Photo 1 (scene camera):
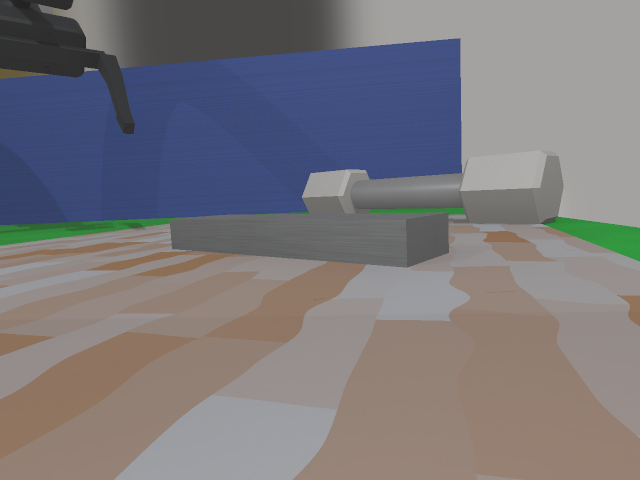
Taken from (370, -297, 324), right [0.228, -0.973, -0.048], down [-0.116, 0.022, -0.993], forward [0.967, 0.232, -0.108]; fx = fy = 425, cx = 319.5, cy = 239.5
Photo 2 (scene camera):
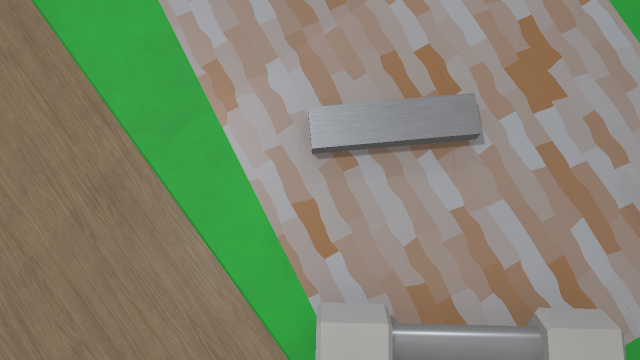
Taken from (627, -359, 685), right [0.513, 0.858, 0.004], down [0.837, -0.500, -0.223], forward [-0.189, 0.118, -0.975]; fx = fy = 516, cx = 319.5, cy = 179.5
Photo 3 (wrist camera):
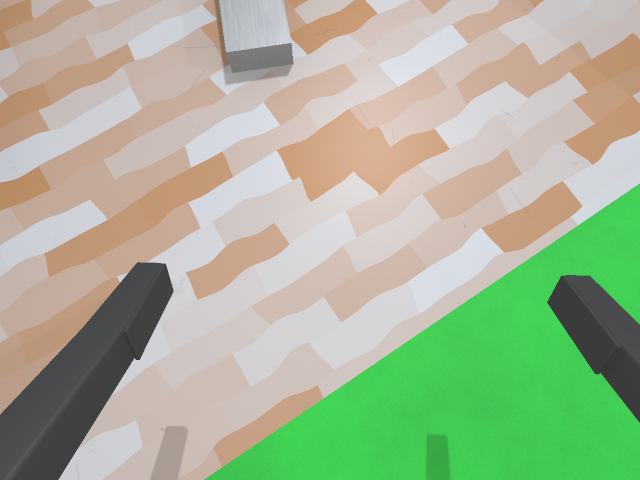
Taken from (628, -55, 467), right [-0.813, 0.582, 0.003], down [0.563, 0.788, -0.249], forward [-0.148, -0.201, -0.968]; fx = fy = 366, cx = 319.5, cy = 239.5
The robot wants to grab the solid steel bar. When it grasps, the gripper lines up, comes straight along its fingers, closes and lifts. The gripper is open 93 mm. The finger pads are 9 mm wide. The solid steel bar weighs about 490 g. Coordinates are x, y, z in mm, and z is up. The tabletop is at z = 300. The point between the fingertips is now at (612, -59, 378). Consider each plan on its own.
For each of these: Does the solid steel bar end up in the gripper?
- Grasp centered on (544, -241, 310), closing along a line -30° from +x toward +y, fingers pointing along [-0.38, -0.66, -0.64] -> Yes.
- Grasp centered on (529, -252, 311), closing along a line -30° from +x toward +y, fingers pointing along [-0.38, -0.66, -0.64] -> Yes.
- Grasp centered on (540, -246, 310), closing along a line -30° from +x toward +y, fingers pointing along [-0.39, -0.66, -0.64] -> Yes.
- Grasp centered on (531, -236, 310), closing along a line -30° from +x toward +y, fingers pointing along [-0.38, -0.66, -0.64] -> Yes.
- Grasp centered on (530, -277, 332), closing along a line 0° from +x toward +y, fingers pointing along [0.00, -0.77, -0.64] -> No.
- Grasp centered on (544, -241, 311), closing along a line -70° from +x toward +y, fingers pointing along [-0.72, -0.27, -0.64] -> No.
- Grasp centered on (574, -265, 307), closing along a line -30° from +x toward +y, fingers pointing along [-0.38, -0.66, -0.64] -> No.
